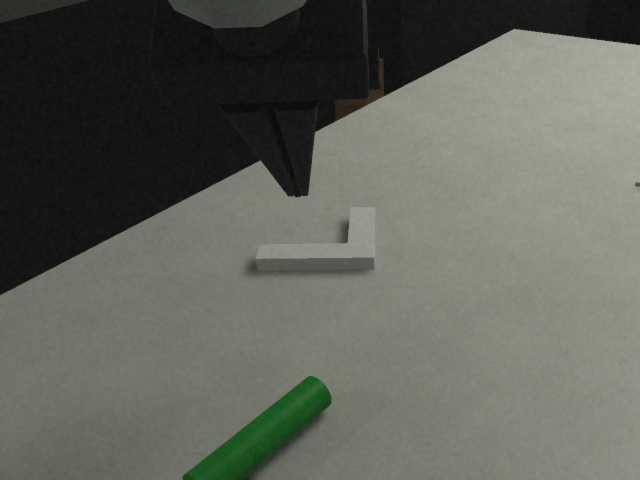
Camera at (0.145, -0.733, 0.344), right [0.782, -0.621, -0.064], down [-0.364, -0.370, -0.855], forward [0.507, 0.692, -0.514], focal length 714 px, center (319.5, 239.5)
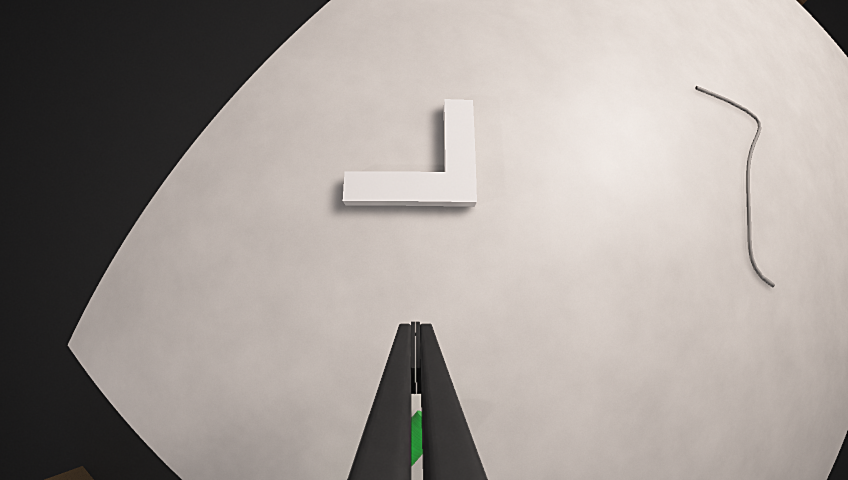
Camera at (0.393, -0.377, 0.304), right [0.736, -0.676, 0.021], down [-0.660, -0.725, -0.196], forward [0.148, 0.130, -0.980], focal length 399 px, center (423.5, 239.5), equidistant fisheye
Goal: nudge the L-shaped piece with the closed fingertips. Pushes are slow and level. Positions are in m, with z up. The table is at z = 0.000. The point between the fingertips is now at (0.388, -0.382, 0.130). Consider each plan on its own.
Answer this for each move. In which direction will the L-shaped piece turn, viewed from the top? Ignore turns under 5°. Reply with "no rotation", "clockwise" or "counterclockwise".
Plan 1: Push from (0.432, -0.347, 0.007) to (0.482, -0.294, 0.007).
no rotation
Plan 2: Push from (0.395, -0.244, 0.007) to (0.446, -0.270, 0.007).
no rotation
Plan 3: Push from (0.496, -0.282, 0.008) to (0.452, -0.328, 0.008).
no rotation
